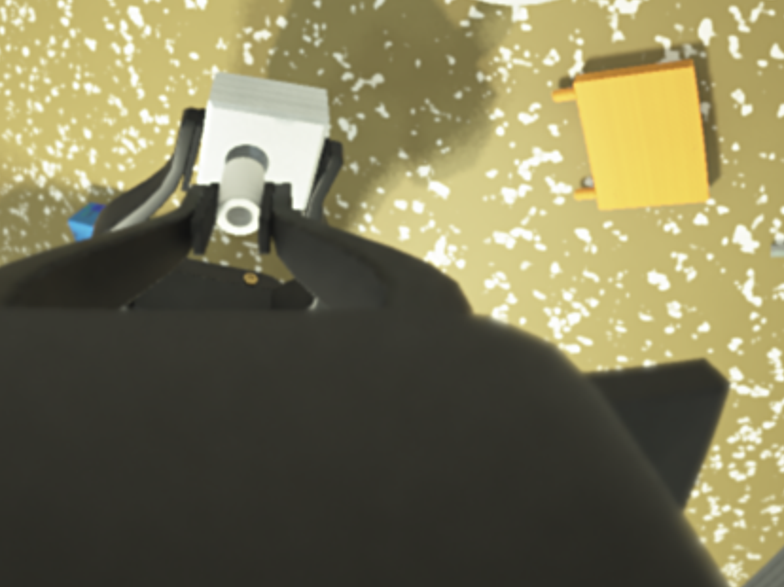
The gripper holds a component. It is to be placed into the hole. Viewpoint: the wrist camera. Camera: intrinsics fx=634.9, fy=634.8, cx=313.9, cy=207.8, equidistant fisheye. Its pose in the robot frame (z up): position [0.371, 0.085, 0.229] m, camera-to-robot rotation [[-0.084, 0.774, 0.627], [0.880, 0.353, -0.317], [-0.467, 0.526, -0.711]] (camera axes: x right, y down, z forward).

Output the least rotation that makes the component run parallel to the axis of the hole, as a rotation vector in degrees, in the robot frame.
[0, 0, 0]
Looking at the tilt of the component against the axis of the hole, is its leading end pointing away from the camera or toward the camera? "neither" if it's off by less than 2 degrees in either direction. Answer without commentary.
neither
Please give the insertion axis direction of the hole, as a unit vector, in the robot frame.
[0.00, -0.49, -0.87]
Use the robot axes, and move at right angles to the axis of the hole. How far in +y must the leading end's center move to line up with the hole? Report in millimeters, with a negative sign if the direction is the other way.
0
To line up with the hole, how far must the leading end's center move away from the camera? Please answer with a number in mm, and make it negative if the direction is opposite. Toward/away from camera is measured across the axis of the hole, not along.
4
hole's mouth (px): [246, 163]
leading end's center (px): [243, 175]
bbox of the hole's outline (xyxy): [224, 143, 269, 181]
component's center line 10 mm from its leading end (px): [240, 203]
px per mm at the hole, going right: 4.1
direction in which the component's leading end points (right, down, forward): [-0.03, -0.63, 0.78]
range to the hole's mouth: 15.3 cm
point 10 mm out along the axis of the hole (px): [244, 188]
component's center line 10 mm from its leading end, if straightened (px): [240, 203]
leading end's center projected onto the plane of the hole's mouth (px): [246, 149]
